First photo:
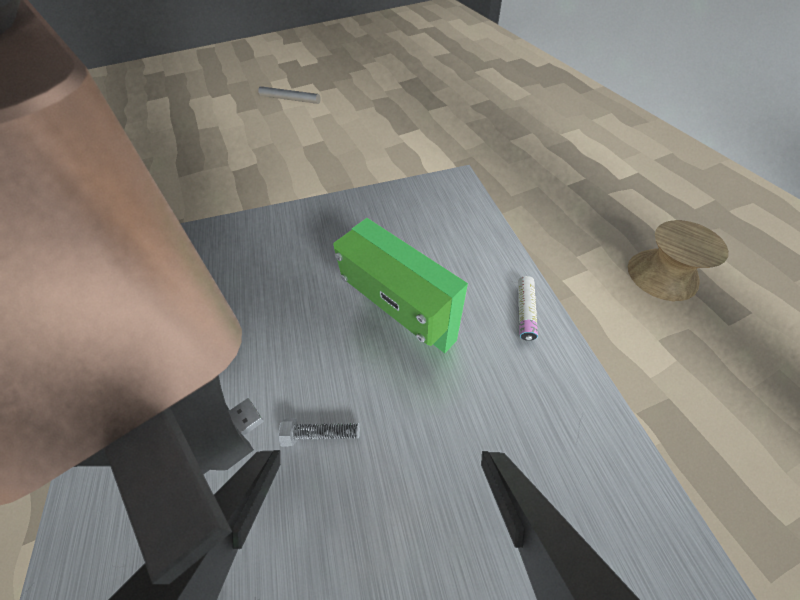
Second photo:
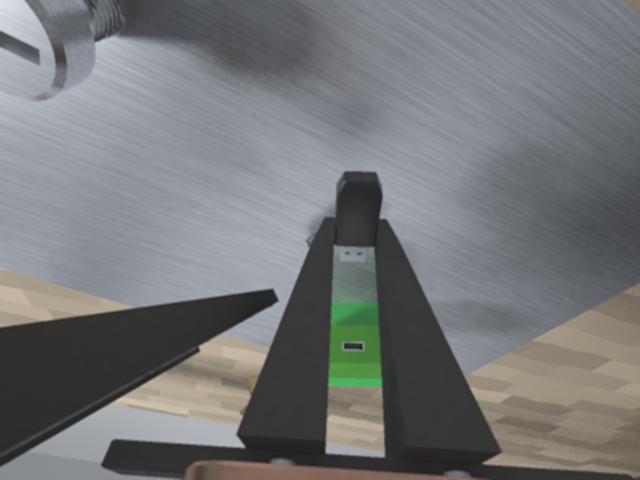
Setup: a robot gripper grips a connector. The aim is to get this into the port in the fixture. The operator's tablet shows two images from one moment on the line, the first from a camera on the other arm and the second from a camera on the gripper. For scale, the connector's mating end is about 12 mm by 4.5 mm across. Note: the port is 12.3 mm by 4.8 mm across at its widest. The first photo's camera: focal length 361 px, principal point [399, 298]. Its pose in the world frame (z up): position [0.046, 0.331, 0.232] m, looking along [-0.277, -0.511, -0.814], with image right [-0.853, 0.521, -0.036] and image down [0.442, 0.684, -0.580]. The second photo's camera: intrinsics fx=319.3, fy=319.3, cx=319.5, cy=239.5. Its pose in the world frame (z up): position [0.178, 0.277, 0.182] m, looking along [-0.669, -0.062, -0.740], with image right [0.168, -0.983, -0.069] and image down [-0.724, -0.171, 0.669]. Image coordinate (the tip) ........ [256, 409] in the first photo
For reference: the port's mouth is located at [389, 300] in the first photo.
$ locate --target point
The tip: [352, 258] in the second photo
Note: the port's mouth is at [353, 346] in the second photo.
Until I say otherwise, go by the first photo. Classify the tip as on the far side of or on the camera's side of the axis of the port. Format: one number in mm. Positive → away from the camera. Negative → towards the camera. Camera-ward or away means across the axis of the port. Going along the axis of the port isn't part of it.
-1.0
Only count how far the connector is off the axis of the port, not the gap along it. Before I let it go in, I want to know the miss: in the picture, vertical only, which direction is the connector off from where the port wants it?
Up
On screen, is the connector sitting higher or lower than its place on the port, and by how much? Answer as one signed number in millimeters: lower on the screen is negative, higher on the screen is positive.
+2.8 mm
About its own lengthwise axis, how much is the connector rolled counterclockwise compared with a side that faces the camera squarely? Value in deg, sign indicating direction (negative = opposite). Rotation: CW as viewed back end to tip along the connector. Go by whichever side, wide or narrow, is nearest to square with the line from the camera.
29
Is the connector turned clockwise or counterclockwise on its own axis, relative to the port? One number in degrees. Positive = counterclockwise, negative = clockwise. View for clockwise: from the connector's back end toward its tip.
0
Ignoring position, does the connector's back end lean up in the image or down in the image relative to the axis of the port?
up
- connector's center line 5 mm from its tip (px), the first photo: [245, 416]
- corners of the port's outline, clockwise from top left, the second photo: [343, 342], [363, 342], [363, 349], [343, 349]
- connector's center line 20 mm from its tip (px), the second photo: [355, 226]
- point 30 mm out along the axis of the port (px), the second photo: [351, 318]
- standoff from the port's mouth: 81.0 mm
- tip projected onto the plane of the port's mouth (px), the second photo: [356, 349]
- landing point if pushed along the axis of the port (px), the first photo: [386, 296]
